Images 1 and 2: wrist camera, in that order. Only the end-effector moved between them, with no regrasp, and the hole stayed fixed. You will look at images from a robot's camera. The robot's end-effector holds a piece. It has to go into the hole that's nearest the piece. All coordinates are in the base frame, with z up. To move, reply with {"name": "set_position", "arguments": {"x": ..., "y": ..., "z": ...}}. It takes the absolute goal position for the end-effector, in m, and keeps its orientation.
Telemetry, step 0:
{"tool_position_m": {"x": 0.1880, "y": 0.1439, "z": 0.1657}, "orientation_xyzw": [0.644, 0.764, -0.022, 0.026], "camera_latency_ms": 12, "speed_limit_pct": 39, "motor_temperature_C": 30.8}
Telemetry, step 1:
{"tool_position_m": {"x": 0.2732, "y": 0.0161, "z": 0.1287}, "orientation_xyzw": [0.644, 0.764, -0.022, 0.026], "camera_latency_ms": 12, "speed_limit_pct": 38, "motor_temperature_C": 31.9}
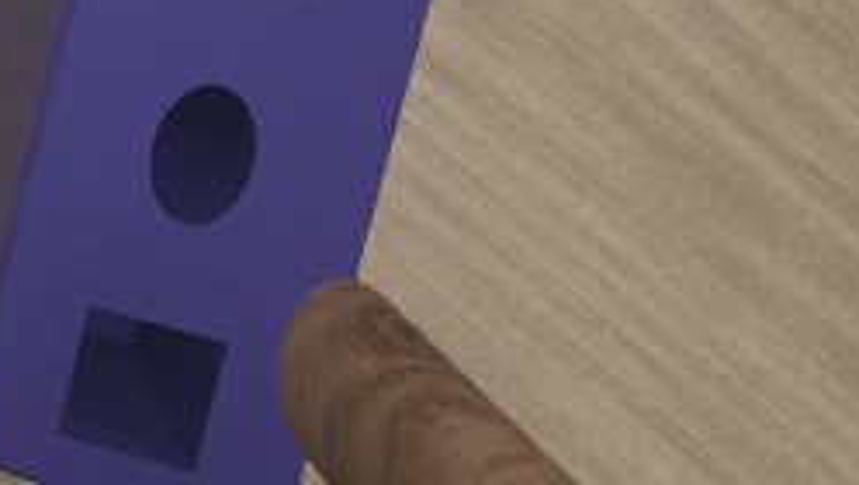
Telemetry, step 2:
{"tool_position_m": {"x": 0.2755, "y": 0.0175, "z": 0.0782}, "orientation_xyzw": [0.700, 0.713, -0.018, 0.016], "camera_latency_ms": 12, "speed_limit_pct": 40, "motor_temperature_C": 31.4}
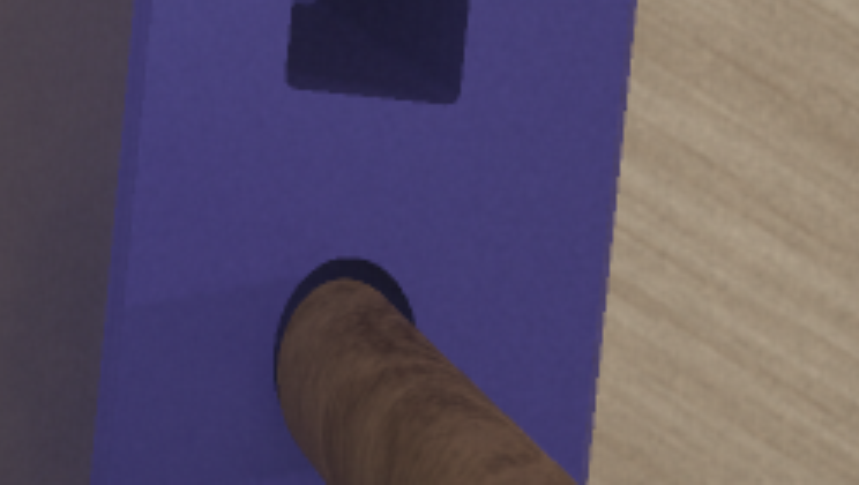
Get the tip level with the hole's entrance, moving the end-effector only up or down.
{"name": "set_position", "arguments": {"x": 0.2755, "y": 0.0175, "z": 0.0767}}

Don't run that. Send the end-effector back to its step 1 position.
{"name": "set_position", "arguments": {"x": 0.2732, "y": 0.0161, "z": 0.1287}}

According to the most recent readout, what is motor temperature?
31.4 C
